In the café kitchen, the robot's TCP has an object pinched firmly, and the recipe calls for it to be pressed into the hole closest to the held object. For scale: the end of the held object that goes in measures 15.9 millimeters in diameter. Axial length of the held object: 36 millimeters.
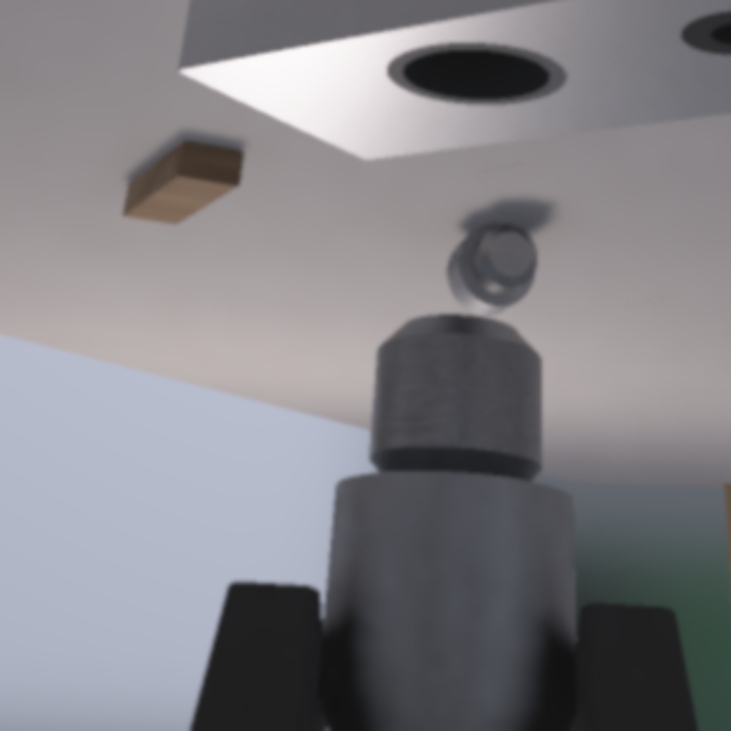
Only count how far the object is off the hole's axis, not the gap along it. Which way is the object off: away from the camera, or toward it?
toward

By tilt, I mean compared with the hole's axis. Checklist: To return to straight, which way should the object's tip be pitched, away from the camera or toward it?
The tip should be pitched 6° toward the camera.

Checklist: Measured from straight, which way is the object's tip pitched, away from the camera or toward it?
The tip is pitched 6° away from the camera.

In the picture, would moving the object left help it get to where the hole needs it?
No
